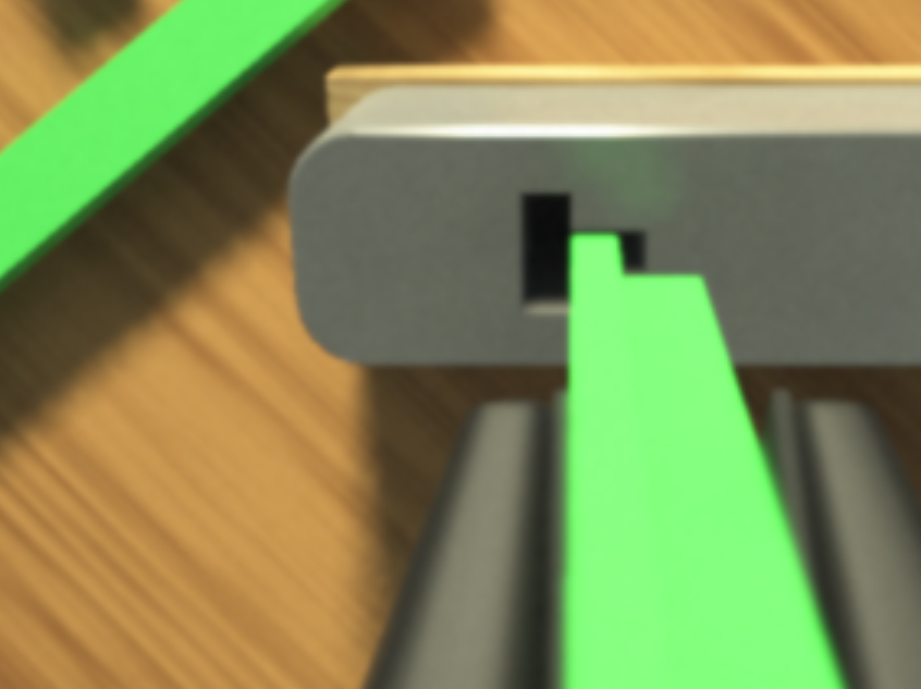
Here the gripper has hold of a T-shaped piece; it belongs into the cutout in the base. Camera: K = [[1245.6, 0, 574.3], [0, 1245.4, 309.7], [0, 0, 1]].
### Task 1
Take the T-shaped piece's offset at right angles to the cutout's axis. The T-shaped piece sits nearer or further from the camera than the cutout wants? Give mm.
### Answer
Further, 0.6 mm.

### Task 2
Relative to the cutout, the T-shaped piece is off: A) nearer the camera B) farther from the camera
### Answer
B

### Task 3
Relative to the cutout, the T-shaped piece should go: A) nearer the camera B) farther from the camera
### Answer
A

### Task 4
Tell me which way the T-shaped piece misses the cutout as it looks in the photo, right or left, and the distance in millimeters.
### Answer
Right, 4.1 millimeters
